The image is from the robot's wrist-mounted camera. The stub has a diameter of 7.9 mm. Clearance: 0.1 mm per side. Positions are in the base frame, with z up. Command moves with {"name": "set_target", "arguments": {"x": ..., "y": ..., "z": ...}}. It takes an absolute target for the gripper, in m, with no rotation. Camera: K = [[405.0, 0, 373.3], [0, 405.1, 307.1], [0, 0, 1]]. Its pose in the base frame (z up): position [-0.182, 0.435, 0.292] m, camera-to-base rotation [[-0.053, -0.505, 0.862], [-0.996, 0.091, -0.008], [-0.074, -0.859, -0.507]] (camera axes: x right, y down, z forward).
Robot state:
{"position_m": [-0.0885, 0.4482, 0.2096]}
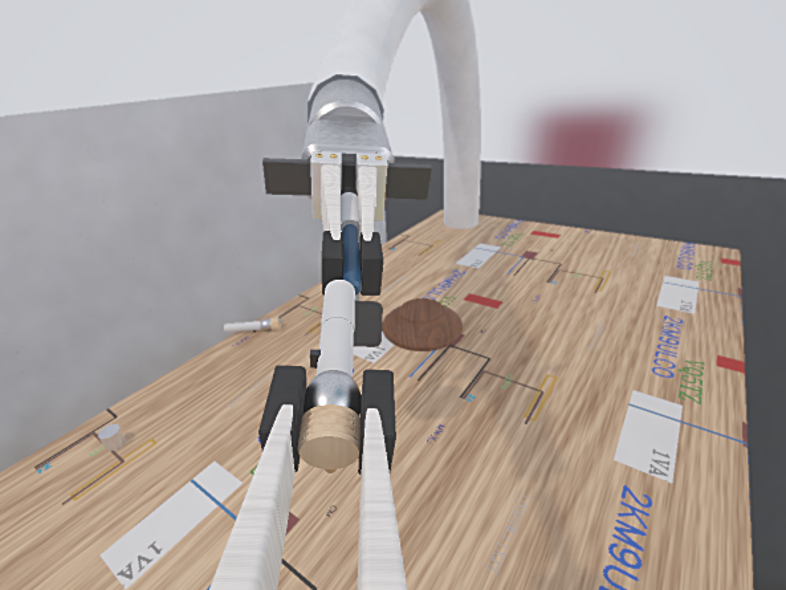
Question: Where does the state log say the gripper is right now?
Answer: [-0.0885, 0.4482, 0.2096]
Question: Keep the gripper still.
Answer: {"name": "set_target", "arguments": {"x": -0.0885, "y": 0.4482, "z": 0.2096}}
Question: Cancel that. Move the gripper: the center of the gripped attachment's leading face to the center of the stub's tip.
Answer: {"name": "set_target", "arguments": {"x": -0.0868, "y": 0.4433, "z": 0.2086}}
